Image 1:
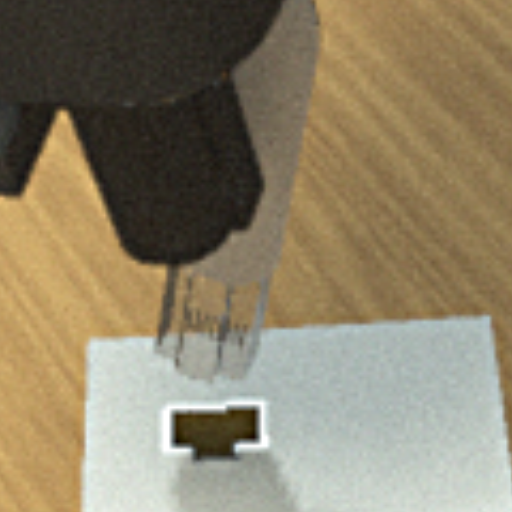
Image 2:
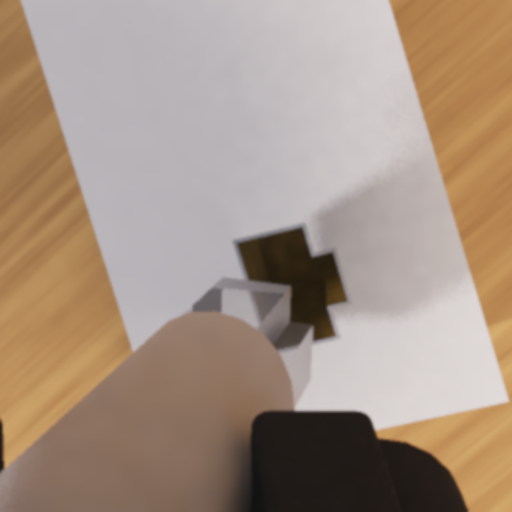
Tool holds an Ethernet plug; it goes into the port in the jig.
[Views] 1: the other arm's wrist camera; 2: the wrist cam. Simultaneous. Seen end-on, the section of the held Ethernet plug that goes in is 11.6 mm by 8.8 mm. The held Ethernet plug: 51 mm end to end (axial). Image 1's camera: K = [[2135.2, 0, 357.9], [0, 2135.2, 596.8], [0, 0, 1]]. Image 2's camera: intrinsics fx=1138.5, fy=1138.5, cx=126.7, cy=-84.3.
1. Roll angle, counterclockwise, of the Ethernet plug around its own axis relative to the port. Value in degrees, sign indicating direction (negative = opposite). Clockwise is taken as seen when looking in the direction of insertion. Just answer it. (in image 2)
-18.0
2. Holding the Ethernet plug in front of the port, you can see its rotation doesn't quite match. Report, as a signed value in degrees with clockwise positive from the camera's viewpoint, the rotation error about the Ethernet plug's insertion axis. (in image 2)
+18.0 degrees
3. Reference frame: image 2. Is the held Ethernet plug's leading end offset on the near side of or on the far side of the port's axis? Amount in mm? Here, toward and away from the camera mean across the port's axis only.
1.4 mm to the far side
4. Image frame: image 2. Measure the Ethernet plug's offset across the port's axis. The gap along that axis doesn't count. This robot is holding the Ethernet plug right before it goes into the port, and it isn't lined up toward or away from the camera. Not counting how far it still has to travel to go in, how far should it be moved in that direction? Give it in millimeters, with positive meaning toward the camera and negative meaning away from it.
+1.4 mm
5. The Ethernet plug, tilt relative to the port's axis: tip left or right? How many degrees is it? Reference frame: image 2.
11.2° right
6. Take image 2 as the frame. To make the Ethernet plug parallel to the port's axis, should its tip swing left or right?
Left
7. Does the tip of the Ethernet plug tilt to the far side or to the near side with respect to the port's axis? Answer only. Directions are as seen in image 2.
Far side
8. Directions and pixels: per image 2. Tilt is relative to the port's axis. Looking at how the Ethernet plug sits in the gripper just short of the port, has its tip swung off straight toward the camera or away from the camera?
Its tip has swung 9.7° away from the camera.
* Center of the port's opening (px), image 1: (215, 426)
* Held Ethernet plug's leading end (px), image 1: (206, 355)
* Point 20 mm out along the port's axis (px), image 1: (201, 310)
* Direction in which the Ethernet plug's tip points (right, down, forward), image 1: [-0.18, 0.73, 0.65]
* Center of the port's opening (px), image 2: (286, 289)
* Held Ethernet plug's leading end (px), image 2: (254, 342)
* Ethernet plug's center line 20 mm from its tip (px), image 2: (198, 414)
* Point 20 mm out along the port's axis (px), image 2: (285, 389)
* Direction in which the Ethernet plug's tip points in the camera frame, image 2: [0.33, 0.07, 0.94]
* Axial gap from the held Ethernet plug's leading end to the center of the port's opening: 9.4 mm
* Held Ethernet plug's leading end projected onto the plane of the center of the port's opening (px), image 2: (257, 299)
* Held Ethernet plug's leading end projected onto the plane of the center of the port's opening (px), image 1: (212, 409)
